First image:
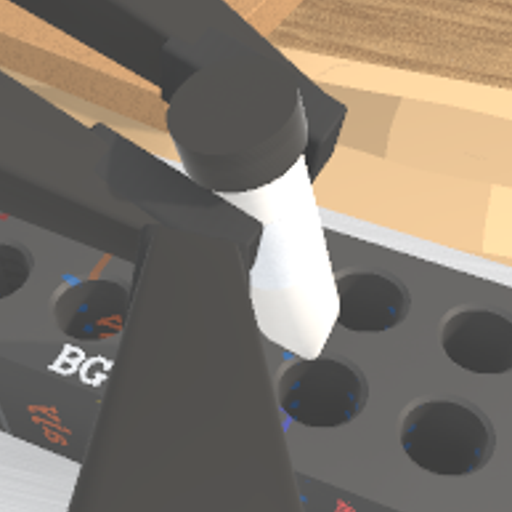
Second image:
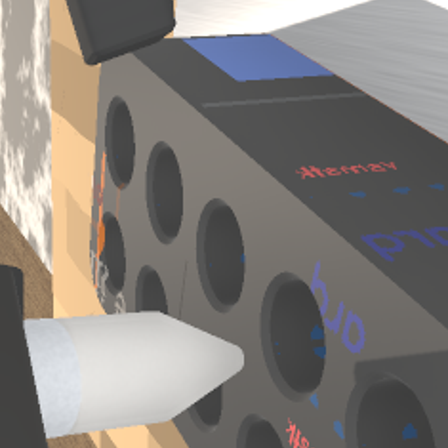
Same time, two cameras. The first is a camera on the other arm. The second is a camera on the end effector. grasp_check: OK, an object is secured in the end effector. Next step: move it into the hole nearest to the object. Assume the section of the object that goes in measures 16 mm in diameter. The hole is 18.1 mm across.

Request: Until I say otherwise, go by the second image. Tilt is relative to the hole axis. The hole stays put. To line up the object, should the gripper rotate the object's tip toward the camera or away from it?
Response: Rotate the tip 14° toward the camera.
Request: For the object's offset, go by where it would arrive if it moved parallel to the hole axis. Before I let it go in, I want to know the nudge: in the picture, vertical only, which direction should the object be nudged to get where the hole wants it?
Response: Up
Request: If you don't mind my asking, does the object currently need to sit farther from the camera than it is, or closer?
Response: farther
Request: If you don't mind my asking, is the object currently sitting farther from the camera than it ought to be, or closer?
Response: closer
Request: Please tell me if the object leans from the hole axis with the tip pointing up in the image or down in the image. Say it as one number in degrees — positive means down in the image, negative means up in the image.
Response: 2
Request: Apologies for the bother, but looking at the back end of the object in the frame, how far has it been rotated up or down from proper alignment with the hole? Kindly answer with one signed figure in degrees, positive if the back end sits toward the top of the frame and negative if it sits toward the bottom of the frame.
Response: +2°
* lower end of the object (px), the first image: (310, 351)
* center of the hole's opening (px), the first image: (320, 388)
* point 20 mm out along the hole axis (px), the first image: (326, 327)
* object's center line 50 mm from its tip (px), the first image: (253, 173)
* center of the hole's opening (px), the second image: (290, 337)
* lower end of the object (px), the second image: (235, 358)
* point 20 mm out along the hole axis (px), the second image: (170, 354)
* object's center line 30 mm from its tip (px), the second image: (61, 376)
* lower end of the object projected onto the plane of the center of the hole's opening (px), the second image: (299, 349)
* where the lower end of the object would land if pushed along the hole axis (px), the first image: (307, 382)
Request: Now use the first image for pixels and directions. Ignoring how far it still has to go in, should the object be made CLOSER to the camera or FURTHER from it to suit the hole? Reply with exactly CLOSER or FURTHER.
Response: CLOSER
